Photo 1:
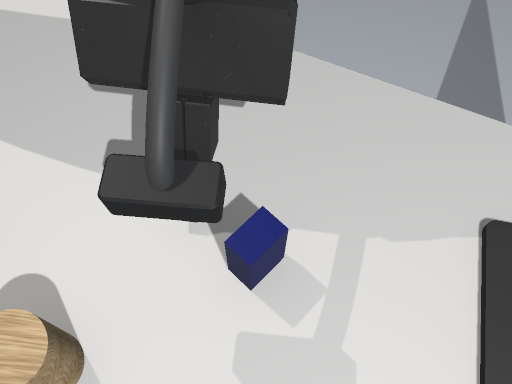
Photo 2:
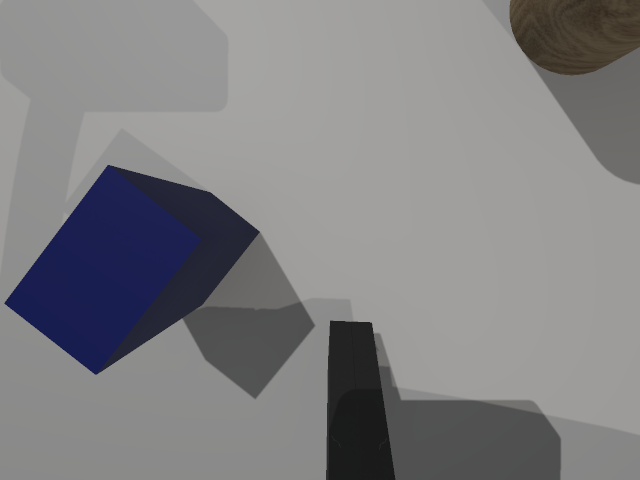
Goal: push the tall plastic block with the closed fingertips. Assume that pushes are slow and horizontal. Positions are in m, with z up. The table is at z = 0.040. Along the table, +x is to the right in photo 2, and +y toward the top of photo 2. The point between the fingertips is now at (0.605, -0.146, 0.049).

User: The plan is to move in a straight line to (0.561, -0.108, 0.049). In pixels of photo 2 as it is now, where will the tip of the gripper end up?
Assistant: (230, 239)

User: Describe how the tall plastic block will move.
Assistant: It slides, and turns counterclockwise by about 10° (seen from above).
